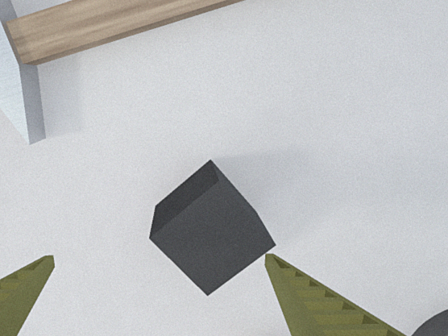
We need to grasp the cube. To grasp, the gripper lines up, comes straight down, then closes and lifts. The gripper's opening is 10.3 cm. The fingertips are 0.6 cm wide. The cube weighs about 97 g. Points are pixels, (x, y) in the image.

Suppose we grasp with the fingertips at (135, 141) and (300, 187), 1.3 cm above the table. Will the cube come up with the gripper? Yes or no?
No
